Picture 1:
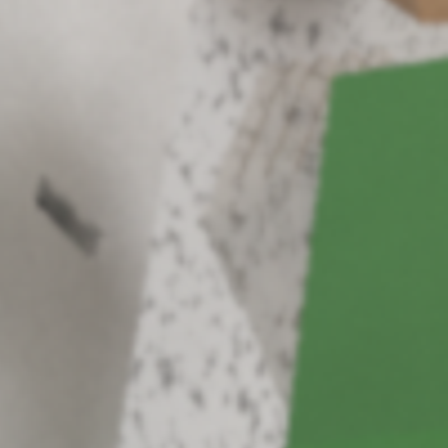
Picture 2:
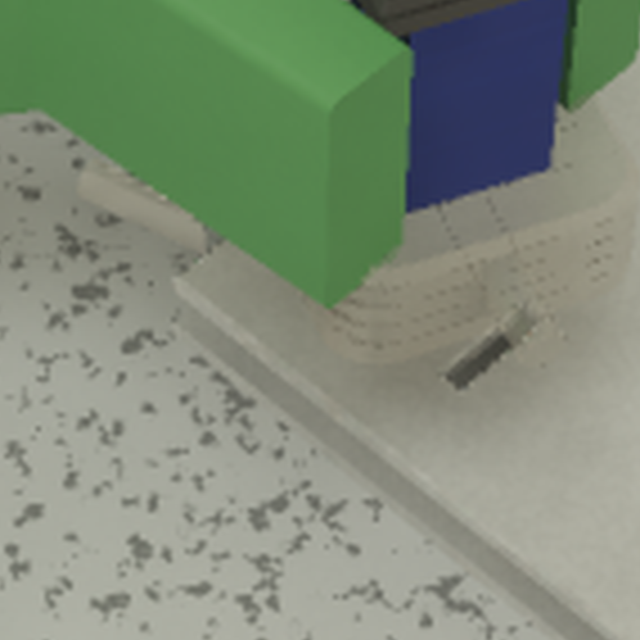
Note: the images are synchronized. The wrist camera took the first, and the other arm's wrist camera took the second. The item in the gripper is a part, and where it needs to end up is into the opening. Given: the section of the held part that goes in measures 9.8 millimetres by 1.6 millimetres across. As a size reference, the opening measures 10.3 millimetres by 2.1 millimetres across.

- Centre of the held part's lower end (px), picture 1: (220, 256)
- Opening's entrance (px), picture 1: (71, 221)
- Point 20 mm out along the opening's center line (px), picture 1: (302, 187)
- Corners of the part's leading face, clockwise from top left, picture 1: (204, 205), (241, 294), (236, 307), (199, 217)
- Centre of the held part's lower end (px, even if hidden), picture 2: (439, 274)
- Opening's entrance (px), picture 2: (495, 342)
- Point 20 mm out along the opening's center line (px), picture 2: (509, 184)
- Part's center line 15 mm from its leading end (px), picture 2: (447, 149)
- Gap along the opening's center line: 11.2 mm
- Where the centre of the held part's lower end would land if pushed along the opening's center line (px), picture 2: (433, 361)
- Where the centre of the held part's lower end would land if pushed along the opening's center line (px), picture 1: (94, 274)

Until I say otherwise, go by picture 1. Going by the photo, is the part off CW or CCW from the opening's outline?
It's off 24° CW.

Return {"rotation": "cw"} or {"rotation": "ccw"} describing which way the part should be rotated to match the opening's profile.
{"rotation": "ccw"}

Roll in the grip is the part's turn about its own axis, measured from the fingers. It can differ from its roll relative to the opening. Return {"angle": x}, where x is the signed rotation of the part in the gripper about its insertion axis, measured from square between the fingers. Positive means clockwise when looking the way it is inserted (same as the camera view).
{"angle": 24}

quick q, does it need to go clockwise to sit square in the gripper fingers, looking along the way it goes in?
no

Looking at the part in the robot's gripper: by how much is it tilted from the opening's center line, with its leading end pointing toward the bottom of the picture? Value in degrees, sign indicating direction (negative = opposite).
0

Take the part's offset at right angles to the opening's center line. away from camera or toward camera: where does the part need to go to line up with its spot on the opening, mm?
toward camera, 3.1 mm

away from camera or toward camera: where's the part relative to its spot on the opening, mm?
away from camera, 3.1 mm

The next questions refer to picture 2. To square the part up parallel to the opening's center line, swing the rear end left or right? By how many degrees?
0°

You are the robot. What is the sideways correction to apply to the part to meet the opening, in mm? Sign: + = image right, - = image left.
+4.9 mm
